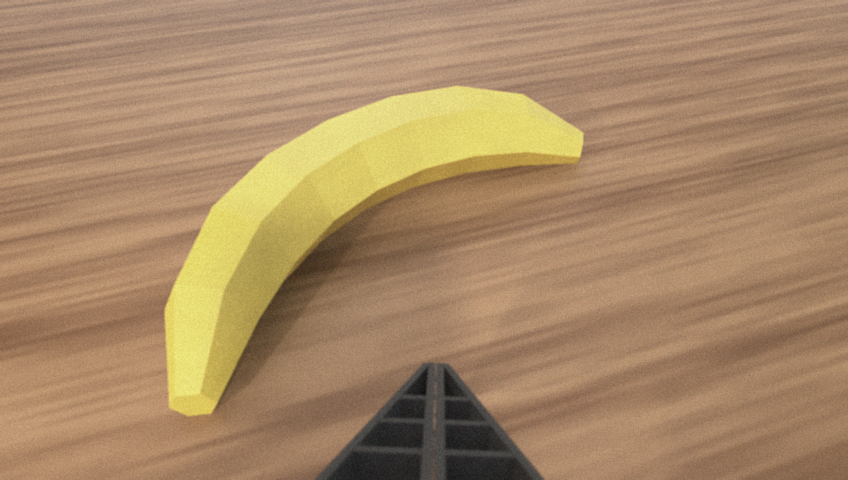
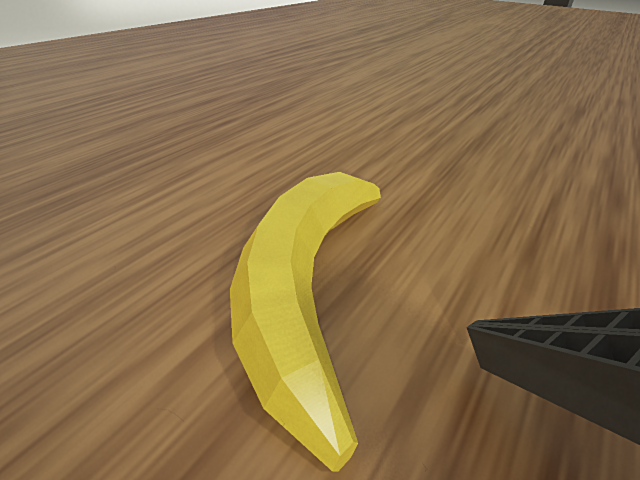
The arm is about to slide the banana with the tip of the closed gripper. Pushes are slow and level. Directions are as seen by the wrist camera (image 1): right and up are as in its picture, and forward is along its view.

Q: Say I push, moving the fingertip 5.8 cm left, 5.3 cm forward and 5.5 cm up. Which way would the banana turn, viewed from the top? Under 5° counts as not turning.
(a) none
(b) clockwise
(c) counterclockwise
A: b

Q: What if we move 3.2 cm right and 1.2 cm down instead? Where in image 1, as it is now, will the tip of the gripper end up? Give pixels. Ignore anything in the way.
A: (571, 448)

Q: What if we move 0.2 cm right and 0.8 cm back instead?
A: (445, 406)
